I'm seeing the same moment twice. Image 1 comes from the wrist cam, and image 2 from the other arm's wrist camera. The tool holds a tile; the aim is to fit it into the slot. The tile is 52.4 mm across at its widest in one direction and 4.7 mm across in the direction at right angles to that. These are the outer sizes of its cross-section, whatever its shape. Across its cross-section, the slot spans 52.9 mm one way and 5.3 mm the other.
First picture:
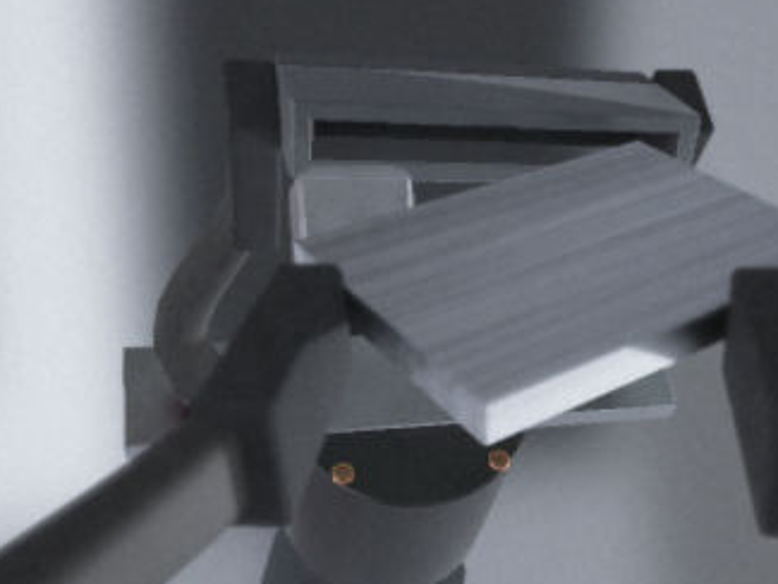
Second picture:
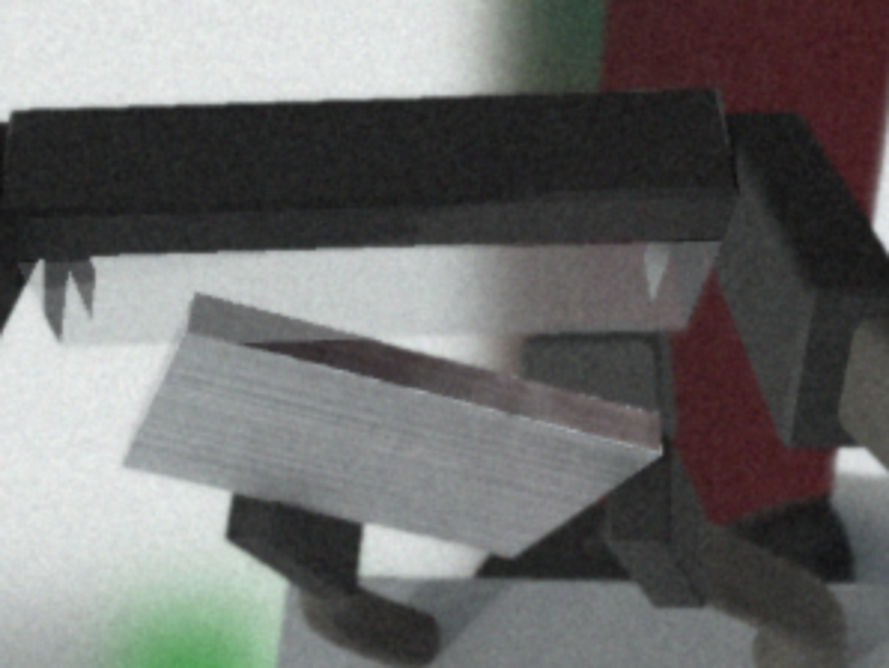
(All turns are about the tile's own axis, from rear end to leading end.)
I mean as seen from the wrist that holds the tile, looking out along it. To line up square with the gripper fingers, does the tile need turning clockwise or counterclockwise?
counterclockwise
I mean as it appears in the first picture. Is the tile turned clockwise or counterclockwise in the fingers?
clockwise
